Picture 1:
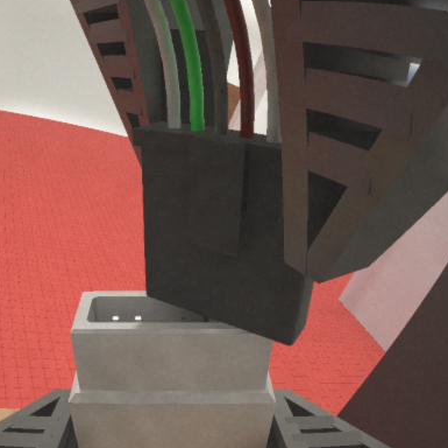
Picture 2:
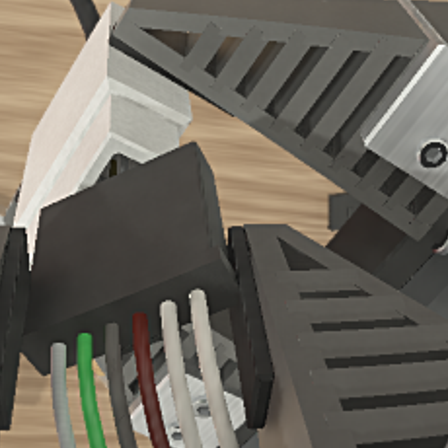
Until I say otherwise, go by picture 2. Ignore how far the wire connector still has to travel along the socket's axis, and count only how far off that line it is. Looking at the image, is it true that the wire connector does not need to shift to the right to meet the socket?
Yes
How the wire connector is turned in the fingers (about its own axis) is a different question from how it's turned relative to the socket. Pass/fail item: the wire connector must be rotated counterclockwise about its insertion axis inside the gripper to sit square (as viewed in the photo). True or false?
False
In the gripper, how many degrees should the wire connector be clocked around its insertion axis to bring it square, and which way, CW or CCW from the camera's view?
28° CW
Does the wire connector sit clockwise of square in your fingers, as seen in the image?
No
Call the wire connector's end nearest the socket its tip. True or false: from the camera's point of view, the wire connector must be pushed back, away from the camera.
True
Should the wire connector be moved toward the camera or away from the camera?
away from the camera
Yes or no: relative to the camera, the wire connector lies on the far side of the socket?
No
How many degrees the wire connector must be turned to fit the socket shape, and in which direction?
33° counterclockwise
